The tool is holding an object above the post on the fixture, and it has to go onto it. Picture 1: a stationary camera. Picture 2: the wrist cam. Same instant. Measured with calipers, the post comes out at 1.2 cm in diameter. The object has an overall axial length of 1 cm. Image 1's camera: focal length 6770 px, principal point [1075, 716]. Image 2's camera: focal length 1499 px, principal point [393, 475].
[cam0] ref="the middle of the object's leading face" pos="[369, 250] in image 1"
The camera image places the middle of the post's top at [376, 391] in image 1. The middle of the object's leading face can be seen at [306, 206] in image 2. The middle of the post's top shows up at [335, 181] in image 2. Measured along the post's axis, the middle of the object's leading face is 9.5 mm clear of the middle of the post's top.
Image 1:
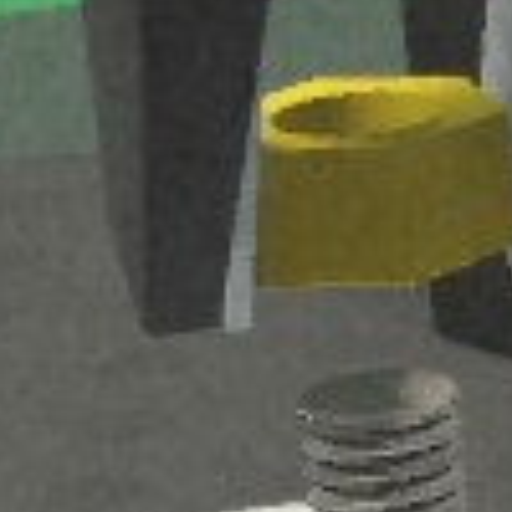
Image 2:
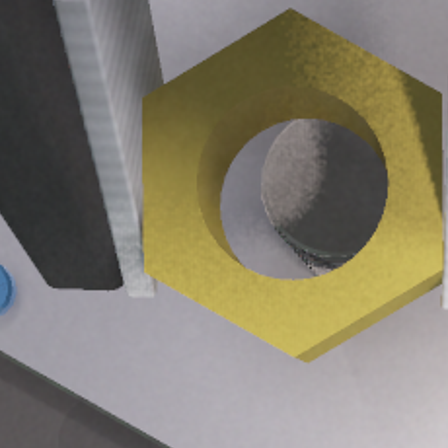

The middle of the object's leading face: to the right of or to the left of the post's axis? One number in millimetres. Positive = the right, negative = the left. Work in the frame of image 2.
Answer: -1.4

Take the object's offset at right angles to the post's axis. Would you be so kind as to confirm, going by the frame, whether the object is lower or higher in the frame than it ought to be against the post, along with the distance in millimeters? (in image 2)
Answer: Lower, 3.2 mm

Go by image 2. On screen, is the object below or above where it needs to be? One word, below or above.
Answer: below

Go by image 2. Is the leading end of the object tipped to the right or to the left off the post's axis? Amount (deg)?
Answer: 0.0°
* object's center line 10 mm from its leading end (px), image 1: [356, 115]
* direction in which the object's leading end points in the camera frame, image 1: [0.06, 0.94, 0.34]
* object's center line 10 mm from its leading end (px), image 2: [292, 183]
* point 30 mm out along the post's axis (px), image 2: [297, 97]
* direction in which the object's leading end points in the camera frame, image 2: [0.03, -0.04, 1.00]
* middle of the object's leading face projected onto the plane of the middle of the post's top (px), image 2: [318, 223]
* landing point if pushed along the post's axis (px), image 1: [382, 377]

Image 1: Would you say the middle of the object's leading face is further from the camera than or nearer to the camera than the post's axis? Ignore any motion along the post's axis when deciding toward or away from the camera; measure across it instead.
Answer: further

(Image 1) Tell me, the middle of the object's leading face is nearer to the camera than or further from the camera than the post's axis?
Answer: further
